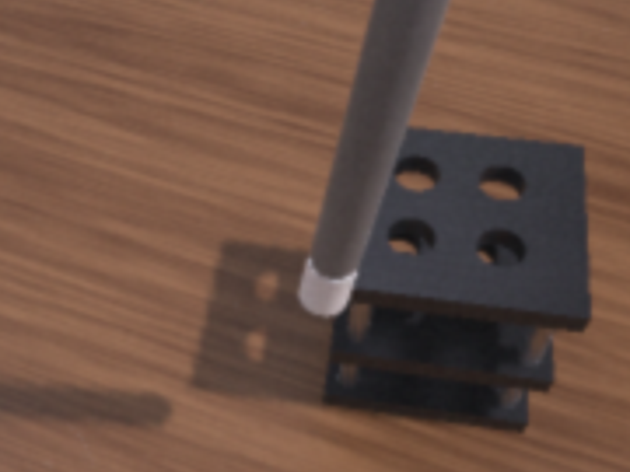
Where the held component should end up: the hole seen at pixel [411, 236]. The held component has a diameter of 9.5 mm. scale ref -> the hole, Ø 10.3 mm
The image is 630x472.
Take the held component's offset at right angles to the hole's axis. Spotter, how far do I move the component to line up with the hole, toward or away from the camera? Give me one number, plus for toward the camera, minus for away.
-24 mm
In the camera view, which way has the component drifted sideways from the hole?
To the left
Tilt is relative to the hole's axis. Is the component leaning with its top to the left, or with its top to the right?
Top to the right
